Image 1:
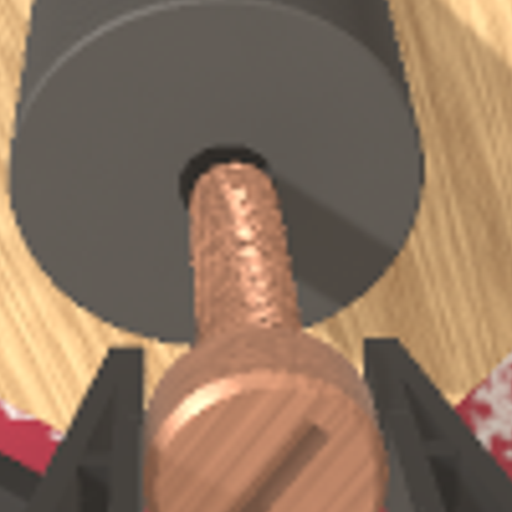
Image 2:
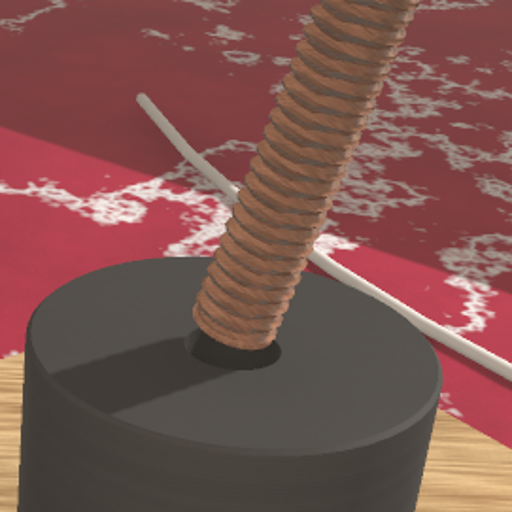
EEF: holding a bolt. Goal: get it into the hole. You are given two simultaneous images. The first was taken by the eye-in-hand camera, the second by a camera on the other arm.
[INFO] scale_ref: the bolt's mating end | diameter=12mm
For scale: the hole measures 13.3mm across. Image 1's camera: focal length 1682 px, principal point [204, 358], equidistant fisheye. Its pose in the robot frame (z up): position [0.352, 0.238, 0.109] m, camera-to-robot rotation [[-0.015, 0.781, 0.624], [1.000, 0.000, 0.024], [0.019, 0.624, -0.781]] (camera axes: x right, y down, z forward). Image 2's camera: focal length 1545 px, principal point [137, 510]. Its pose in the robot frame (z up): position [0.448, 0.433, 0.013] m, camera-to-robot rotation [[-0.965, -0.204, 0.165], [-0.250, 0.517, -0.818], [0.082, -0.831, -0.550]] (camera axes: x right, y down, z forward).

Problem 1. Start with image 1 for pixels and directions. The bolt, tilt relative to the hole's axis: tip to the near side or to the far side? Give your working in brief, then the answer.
If it were straight, the bolt would be seen about 33° from end-on
It's seen about 20° from end-on
Its rear end leans 33 - 20 = 13° to the near side, so its tip points to the far side
Answer: far side
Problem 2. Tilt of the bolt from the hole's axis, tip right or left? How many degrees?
1 deg left
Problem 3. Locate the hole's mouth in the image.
[227, 186]
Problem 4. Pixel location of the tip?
[234, 202]
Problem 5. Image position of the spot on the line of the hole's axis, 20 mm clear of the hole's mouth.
[232, 271]
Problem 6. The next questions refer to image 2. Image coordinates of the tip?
[231, 326]
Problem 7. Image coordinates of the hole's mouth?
[232, 346]
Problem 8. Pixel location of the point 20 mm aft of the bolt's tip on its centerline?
[285, 196]
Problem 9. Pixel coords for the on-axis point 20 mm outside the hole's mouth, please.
[250, 208]
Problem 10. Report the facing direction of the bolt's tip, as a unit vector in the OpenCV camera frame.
[-0.31, 0.76, 0.57]
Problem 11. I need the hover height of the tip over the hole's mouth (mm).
3.4
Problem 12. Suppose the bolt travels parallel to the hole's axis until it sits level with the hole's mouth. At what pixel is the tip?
[228, 348]
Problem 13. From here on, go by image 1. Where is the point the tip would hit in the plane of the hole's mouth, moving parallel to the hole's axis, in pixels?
[233, 188]
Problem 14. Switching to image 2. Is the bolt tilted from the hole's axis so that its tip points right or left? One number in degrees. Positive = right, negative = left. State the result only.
-14
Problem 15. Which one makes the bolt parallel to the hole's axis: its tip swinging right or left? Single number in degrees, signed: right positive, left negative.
14
